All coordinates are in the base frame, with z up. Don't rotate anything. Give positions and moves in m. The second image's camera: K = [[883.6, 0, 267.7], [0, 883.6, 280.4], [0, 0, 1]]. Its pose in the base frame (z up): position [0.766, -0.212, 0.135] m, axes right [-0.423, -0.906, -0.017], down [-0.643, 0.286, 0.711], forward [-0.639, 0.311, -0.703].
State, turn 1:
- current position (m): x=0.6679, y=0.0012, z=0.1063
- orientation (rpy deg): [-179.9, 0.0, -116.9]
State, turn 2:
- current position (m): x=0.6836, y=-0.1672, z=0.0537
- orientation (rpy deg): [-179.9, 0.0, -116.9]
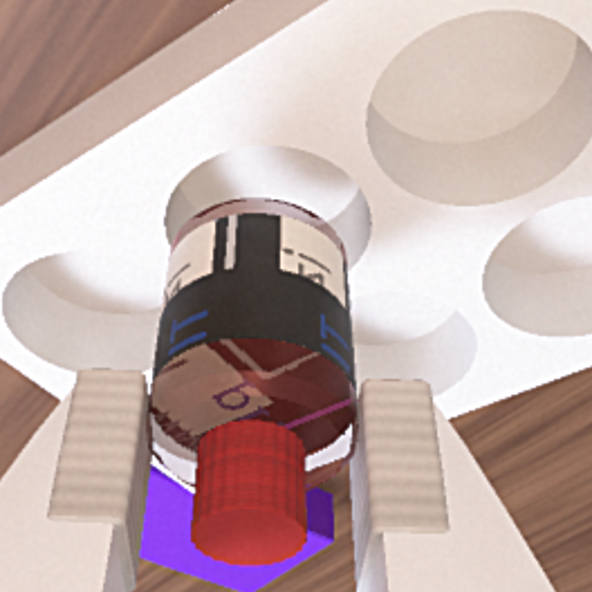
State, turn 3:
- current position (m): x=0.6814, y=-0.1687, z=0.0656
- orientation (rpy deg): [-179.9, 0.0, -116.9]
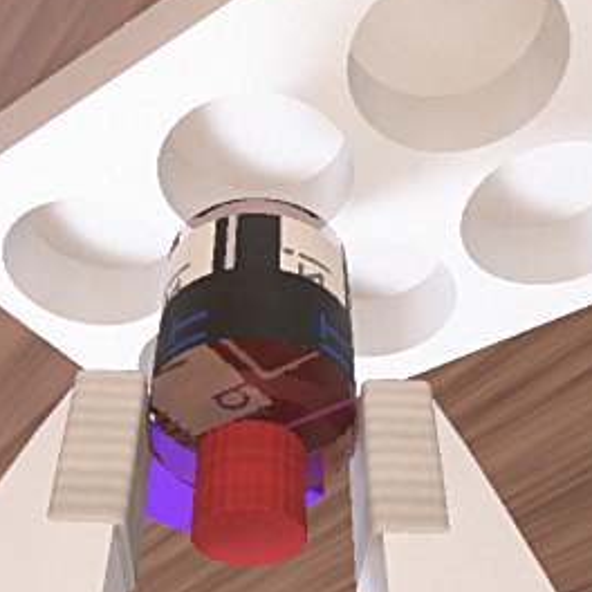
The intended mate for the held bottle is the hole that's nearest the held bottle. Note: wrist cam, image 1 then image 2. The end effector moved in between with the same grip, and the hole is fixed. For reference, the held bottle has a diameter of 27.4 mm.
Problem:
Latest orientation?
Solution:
[-179.9, 0.0, -116.9]
